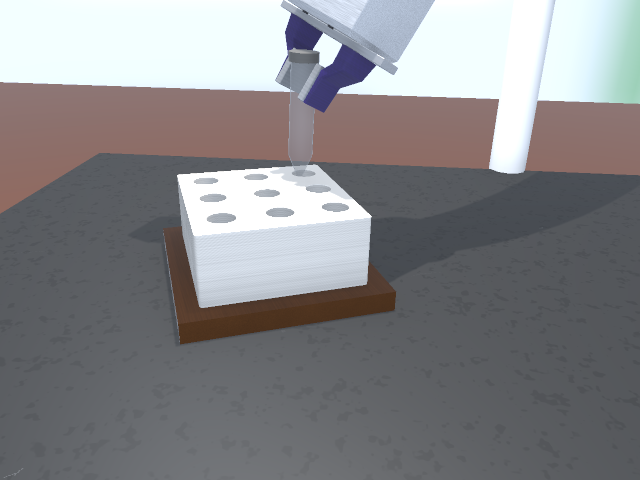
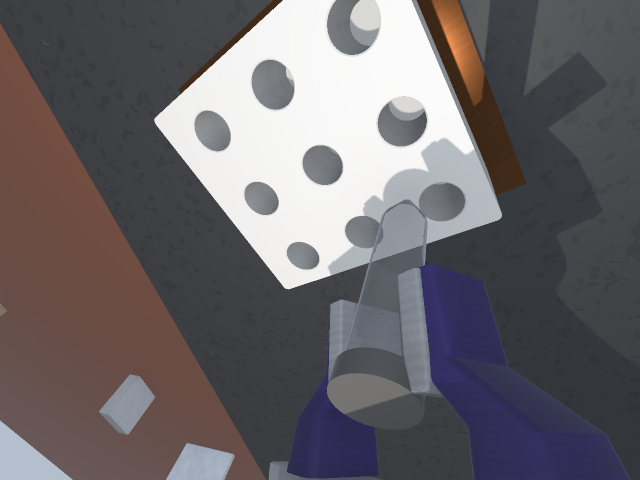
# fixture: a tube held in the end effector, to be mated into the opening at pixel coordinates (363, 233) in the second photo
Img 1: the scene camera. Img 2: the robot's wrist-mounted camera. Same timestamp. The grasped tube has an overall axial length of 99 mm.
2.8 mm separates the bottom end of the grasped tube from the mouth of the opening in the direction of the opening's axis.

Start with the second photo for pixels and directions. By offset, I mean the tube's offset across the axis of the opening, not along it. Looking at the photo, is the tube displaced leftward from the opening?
No
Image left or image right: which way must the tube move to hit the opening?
Image left
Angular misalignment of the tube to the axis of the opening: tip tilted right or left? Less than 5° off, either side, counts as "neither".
neither
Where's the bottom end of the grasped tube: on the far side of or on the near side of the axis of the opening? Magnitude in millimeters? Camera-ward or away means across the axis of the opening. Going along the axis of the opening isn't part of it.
near side, 23.8 mm
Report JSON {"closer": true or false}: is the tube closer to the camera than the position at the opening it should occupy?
{"closer": true}
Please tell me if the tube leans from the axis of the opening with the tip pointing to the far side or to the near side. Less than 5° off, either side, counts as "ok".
ok
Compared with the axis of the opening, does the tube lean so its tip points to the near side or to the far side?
near side
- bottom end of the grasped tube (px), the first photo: (299, 175)
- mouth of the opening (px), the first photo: (318, 188)
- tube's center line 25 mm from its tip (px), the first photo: (300, 146)
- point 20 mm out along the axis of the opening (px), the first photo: (318, 164)
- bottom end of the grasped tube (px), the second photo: (407, 203)
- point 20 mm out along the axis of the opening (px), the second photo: (356, 255)
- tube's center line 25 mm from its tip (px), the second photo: (402, 233)
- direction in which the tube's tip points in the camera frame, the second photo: [0.28, -0.58, 0.77]
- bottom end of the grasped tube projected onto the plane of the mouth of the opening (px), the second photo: (407, 201)
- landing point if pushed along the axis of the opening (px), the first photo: (299, 178)
